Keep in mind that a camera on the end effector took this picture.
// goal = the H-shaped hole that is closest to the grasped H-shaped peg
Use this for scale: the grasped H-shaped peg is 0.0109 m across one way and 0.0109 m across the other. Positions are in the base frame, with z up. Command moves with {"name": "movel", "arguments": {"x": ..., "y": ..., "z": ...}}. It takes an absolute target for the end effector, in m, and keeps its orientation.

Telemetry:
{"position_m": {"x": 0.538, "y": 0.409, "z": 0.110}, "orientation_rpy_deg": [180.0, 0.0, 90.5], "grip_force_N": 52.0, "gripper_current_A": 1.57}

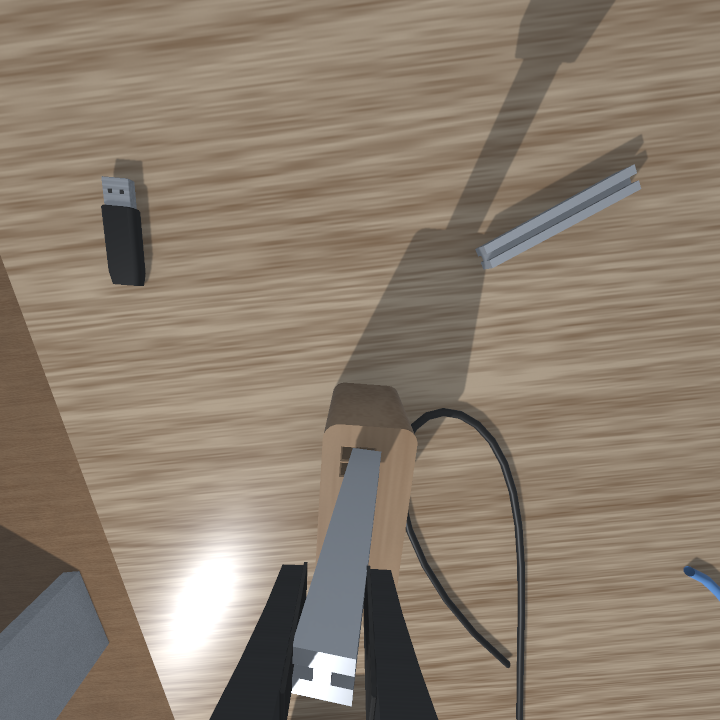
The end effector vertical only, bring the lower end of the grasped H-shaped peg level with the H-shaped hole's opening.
{"name": "movel", "arguments": {"x": 0.538, "y": 0.409, "z": 0.108}}
